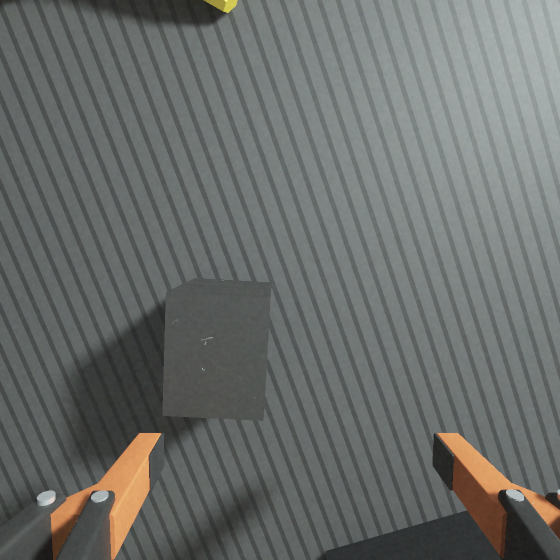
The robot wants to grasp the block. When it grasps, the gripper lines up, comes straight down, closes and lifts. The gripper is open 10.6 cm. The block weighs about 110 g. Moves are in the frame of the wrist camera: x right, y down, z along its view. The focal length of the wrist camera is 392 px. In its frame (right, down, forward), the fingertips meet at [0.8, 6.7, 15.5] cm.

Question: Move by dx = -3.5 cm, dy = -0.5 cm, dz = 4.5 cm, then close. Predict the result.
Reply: It slips out as the fingers close.

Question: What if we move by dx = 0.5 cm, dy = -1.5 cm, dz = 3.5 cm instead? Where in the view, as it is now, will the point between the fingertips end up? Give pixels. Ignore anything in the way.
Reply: [305, 387]

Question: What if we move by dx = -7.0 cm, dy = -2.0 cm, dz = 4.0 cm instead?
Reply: [153, 374]

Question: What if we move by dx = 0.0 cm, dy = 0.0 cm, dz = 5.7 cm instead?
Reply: [294, 403]

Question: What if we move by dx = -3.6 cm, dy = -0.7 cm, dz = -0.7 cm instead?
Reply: [205, 439]

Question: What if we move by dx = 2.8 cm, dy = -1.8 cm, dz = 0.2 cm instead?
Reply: [370, 402]
